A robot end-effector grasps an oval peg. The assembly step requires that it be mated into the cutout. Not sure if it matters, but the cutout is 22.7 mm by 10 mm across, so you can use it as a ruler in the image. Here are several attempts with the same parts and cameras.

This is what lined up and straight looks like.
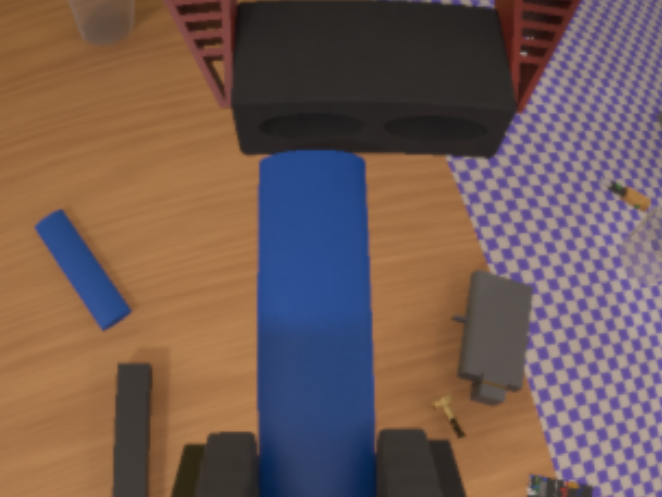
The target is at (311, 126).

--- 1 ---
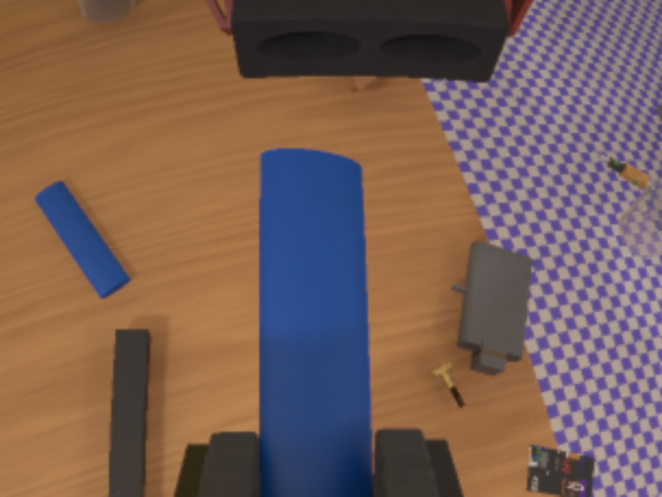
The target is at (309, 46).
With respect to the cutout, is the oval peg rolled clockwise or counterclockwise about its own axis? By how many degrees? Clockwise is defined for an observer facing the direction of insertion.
19° clockwise

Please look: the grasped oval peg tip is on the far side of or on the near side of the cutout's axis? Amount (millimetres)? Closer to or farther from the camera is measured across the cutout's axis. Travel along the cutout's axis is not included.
5 mm to the far side

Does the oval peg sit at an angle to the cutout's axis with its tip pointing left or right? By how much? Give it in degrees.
0°

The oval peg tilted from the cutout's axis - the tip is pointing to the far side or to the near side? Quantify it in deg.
0°
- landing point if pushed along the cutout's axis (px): (310, 61)

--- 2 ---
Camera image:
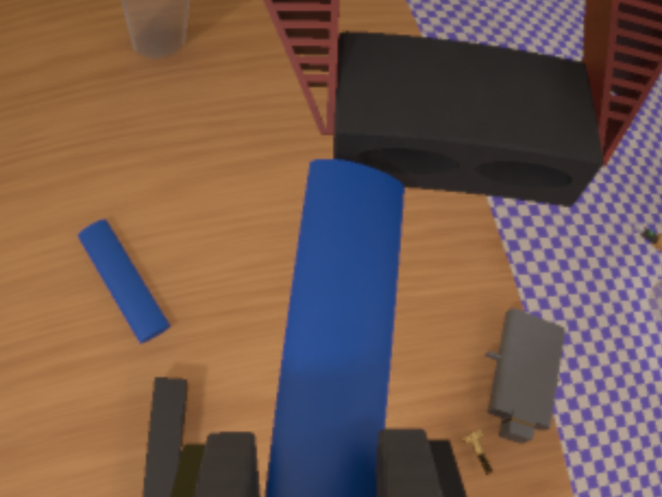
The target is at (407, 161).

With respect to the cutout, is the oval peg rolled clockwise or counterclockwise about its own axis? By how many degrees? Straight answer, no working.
19° clockwise

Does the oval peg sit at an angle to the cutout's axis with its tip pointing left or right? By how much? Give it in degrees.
4° right

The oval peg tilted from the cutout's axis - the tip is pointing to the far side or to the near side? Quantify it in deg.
3° to the far side
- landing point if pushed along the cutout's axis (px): (358, 159)

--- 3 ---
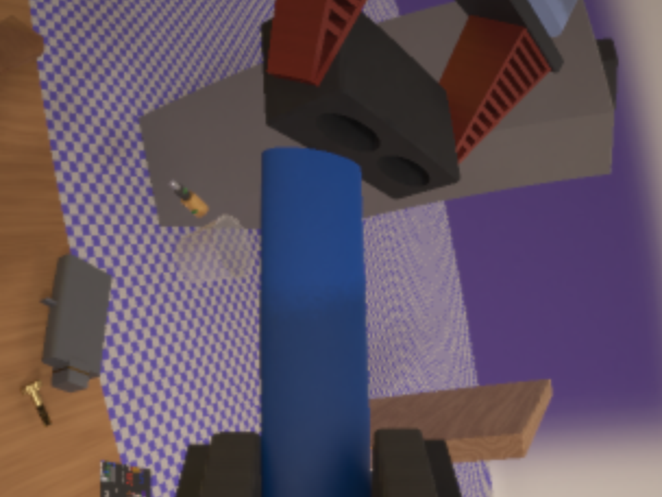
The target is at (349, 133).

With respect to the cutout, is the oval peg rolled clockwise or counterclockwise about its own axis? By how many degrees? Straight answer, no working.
31° counterclockwise

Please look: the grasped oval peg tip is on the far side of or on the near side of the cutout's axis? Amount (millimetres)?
12 mm to the near side

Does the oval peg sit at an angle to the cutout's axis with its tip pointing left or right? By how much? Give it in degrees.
3° right

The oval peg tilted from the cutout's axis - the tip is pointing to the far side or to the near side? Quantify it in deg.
4° to the far side
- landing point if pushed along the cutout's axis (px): (307, 110)

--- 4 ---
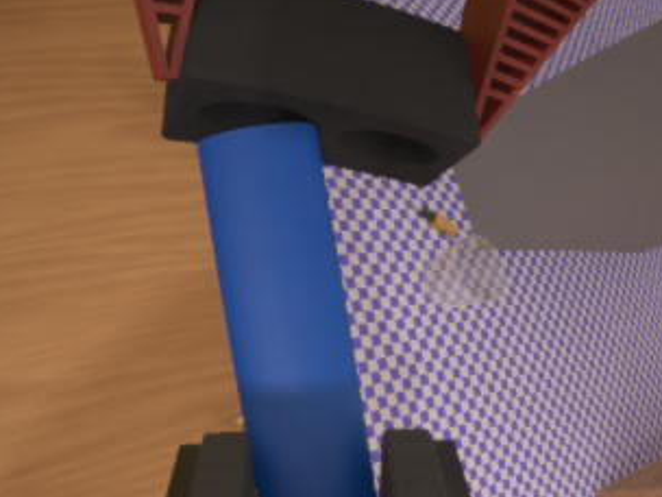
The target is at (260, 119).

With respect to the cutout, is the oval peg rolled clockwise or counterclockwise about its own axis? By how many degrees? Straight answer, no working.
18° counterclockwise

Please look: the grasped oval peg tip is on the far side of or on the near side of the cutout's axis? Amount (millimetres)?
2 mm to the far side

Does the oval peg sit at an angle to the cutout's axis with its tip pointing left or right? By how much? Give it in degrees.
10° left

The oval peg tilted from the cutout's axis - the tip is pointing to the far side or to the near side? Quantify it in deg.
14° to the near side
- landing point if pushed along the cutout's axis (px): (256, 125)
